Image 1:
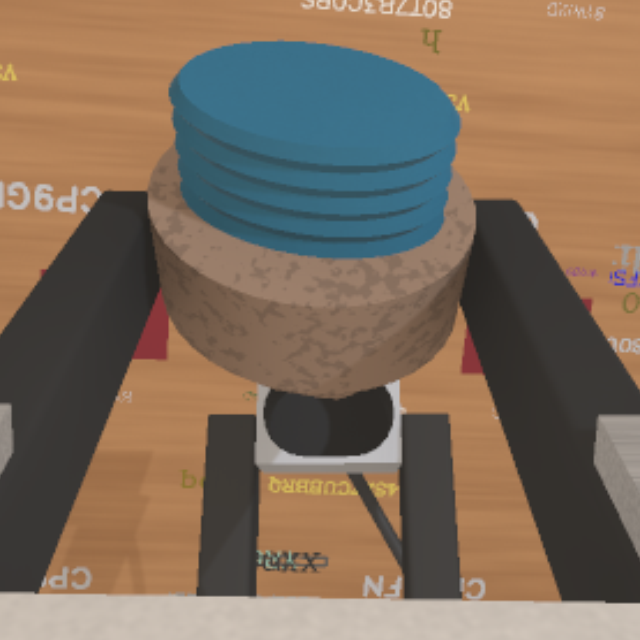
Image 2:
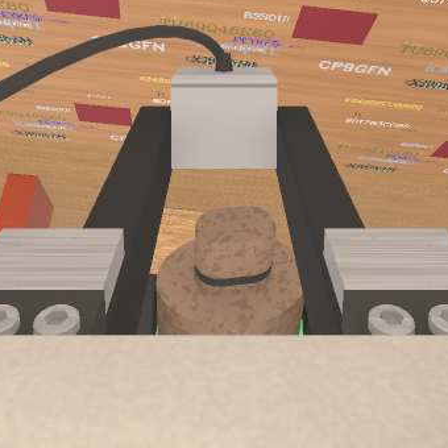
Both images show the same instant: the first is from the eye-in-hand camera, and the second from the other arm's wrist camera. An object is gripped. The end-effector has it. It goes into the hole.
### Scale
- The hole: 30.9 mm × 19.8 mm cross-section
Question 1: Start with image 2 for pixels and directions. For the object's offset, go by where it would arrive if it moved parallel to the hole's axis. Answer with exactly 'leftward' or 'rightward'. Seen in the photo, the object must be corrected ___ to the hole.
leftward
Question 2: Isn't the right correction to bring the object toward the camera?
Yes
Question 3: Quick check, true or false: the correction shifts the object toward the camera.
True
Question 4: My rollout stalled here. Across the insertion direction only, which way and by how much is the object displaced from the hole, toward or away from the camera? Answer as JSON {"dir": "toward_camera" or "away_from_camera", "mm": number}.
{"dir": "away_from_camera", "mm": 8}
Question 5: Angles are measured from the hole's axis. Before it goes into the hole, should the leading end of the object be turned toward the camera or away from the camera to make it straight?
away
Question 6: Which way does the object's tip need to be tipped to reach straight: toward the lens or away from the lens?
Away from the lens, by 19.9°.
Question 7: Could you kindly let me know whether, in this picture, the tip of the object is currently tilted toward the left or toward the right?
The tip is tilted toward the right.
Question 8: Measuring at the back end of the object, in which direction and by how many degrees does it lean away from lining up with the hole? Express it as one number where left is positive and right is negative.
+2.5°
